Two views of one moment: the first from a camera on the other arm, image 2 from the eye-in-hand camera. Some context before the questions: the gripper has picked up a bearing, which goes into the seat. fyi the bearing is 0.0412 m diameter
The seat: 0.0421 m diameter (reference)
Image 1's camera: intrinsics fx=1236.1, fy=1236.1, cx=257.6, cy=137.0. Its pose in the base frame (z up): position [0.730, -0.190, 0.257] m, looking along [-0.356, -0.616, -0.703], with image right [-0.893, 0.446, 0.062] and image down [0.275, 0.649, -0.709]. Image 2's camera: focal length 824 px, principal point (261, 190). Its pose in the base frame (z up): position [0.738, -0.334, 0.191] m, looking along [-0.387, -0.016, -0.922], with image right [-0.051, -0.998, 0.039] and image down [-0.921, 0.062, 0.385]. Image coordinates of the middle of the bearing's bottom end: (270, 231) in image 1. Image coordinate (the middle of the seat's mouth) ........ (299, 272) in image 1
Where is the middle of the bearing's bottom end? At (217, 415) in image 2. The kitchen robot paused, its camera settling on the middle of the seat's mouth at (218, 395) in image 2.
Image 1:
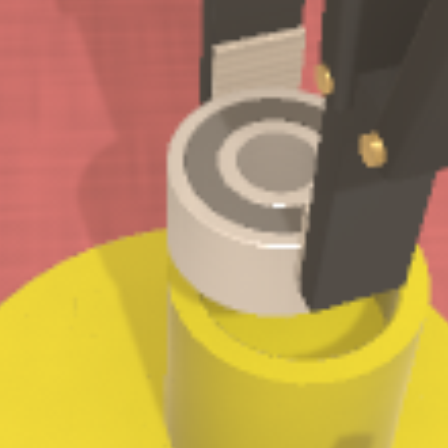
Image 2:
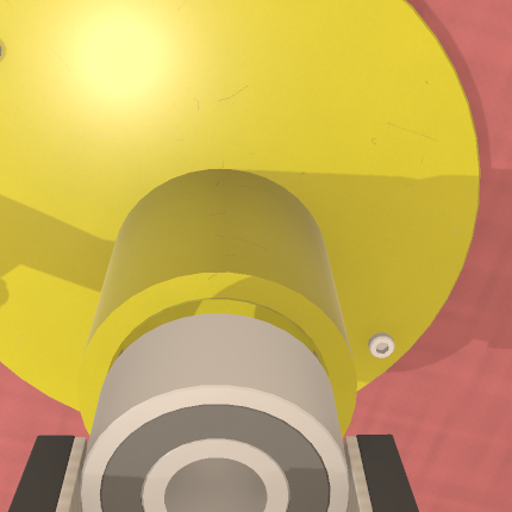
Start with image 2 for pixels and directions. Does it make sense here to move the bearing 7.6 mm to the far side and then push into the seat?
Yes. It's already straight, so go ahead.
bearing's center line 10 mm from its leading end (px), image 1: (274, 197)
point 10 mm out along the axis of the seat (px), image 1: (303, 241)
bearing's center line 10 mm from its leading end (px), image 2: (216, 454)
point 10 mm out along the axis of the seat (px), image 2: (217, 428)
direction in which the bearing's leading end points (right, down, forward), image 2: [-0.04, -0.39, 0.92]
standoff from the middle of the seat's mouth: 16.0 mm
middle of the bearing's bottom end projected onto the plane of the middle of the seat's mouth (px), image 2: (218, 362)
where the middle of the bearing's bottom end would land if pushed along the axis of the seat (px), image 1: (265, 282)
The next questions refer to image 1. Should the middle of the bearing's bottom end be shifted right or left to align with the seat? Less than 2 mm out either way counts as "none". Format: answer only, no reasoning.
right
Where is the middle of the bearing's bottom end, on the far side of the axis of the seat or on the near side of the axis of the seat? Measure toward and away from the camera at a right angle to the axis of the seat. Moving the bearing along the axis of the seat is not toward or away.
near side
